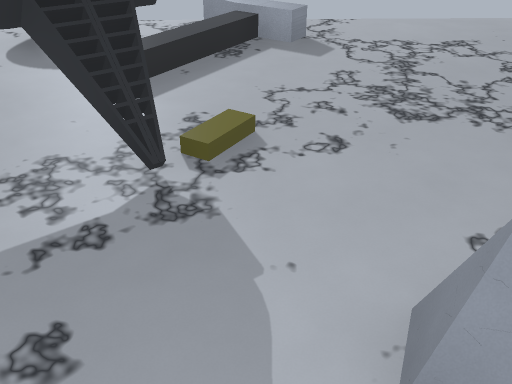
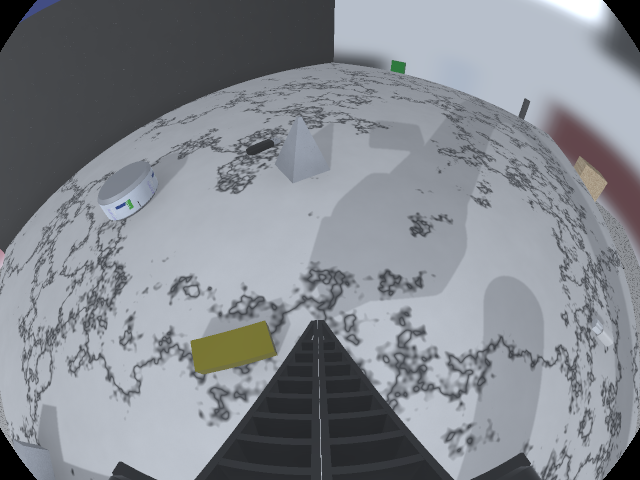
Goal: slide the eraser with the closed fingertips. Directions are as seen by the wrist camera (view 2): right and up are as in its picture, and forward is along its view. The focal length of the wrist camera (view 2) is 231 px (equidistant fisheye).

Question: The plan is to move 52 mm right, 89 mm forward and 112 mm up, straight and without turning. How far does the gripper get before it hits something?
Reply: All the way

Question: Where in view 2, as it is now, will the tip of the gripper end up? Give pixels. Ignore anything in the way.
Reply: (370, 180)

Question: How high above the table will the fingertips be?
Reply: 10 mm

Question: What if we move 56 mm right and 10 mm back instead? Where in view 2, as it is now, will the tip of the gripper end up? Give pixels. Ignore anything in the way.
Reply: (410, 326)
